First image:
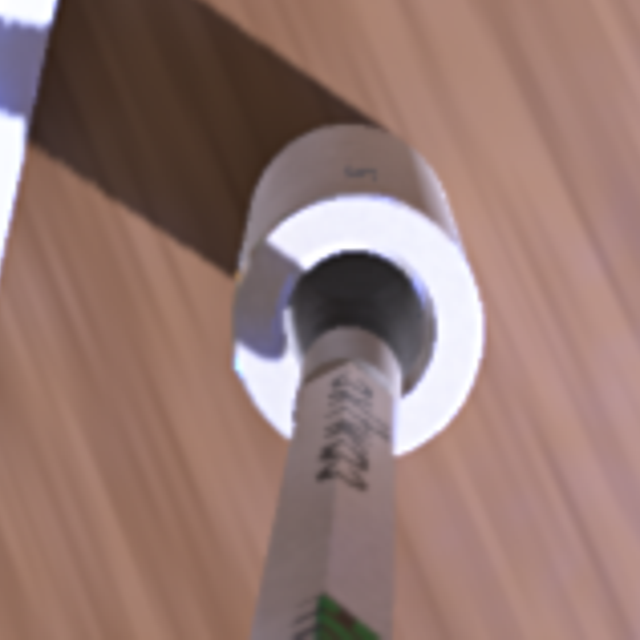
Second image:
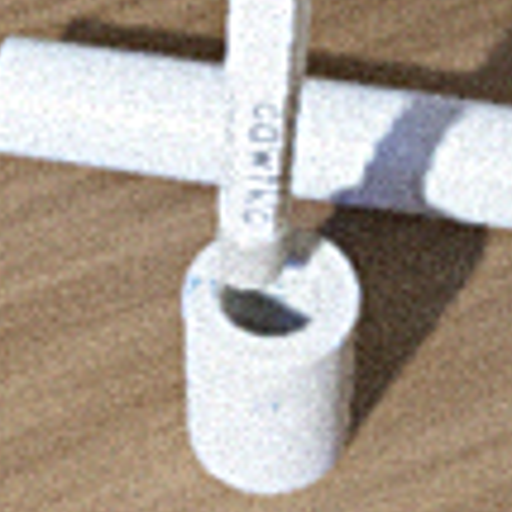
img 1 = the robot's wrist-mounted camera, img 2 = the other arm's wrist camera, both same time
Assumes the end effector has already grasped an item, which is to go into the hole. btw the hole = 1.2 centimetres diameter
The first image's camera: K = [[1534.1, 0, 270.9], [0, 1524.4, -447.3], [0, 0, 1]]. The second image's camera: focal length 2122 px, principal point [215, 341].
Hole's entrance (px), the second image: [271, 292]
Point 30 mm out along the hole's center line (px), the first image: [364, 471]
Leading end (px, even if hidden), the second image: [250, 268]
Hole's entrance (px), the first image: [355, 326]

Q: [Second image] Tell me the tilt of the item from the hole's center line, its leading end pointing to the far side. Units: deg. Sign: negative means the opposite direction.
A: -3

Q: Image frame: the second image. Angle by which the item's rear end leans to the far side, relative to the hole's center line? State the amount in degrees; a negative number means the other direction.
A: 3

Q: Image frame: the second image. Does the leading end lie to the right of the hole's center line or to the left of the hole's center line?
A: Left

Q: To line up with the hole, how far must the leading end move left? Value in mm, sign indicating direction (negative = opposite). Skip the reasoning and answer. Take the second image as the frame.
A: -2.6

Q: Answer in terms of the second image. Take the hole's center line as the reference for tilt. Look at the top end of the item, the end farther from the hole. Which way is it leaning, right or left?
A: Right

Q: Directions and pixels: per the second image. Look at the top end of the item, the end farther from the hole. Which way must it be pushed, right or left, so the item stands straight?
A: Left
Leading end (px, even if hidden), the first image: [350, 378]
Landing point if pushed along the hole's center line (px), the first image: [349, 359]
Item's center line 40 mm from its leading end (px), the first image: [328, 593]
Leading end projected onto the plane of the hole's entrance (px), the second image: [250, 289]
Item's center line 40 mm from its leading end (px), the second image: [268, 40]
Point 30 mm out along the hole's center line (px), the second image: [275, 142]
